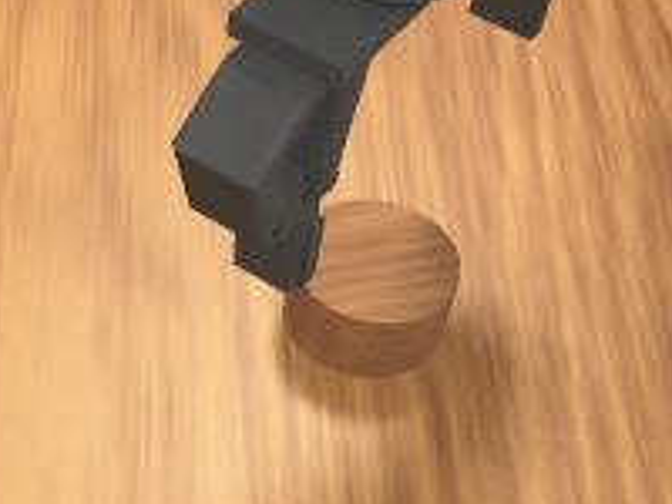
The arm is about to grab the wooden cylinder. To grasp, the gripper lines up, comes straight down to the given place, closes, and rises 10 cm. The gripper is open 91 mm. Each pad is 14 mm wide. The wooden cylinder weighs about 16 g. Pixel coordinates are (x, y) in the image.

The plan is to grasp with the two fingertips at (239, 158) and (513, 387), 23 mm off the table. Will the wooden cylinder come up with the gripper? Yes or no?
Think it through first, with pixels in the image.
Way in: clear.
Between the pads: nothing. They close 2 mm short of it.
Answer: No
